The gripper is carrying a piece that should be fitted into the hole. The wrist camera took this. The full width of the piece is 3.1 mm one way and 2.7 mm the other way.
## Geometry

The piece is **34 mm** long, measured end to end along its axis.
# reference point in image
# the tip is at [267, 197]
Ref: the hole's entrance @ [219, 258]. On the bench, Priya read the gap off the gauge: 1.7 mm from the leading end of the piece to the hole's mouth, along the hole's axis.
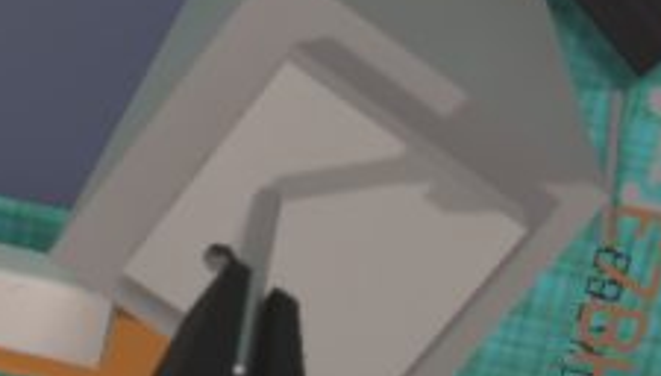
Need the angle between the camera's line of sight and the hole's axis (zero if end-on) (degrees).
29
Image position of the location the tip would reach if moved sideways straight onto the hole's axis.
[217, 265]
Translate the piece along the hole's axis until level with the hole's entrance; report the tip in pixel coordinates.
[269, 190]
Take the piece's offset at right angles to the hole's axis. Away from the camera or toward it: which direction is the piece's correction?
Away from the camera.
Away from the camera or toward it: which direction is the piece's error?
Toward the camera.
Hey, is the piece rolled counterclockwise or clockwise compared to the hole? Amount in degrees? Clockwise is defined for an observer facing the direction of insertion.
10° clockwise
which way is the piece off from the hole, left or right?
right
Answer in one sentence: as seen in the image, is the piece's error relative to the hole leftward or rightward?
Its error is rightward.
